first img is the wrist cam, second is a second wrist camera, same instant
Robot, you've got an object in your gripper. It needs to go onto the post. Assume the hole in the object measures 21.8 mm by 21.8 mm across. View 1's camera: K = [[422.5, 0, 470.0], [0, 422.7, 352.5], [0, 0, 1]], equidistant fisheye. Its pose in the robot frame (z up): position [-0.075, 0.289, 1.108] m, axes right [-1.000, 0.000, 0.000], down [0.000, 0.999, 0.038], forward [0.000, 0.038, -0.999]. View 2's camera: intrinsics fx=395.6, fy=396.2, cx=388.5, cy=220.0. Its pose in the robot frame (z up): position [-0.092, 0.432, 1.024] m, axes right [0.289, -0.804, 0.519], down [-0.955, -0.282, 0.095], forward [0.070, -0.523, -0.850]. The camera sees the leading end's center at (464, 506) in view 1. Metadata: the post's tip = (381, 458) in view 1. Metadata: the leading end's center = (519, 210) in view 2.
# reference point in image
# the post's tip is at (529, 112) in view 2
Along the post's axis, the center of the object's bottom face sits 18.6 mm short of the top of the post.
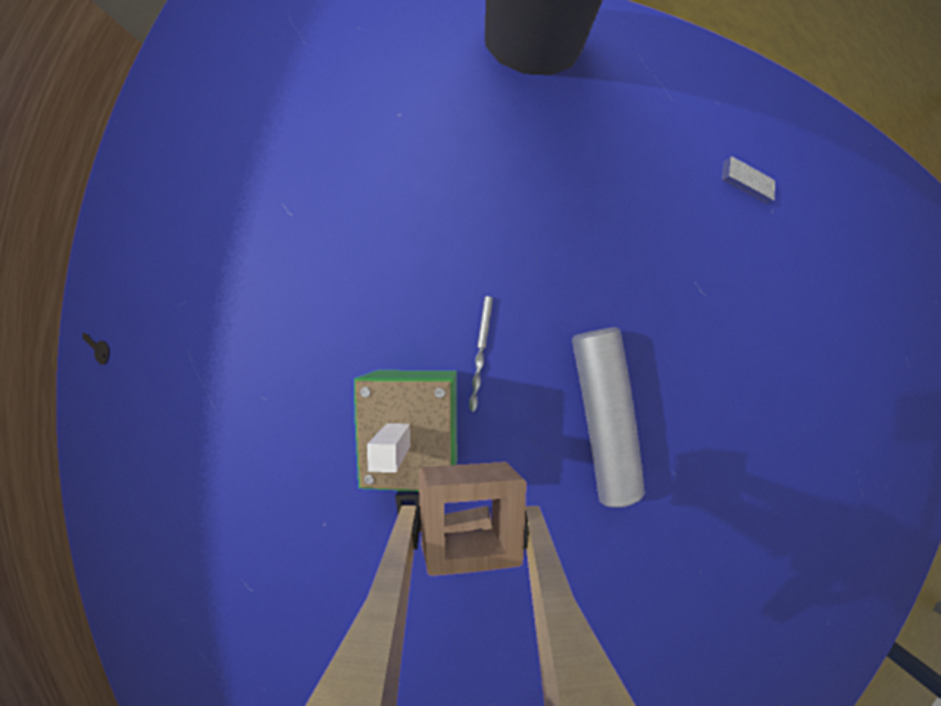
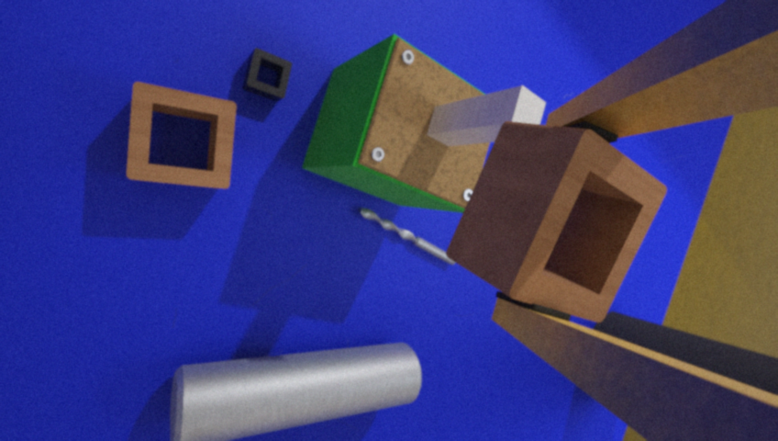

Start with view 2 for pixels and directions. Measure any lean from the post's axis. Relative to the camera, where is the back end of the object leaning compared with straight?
Toward the camera
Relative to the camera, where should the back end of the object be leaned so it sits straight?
Away from the camera
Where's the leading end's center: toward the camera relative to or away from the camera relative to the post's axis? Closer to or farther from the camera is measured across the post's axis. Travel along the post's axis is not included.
toward
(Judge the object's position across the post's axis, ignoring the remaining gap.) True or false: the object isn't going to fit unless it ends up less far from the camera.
False
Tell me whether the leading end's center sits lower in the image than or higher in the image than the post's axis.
lower
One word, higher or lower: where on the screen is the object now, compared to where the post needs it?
lower
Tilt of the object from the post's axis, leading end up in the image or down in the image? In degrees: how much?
up, 11°
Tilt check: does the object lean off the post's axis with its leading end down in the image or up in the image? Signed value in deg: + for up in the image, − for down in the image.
11
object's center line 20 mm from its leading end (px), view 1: (475, 528)
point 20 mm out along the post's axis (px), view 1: (371, 472)
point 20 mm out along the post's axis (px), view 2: (589, 102)
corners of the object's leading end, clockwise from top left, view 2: (503, 118), (586, 171), (532, 284), (442, 256)
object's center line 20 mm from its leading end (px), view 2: (589, 235)
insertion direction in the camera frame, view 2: [-0.52, -0.09, 0.85]
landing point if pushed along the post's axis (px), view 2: (468, 205)
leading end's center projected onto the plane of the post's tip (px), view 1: (465, 489)
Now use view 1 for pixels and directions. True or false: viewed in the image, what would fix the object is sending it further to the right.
False
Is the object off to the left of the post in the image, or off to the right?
It's off to the right.
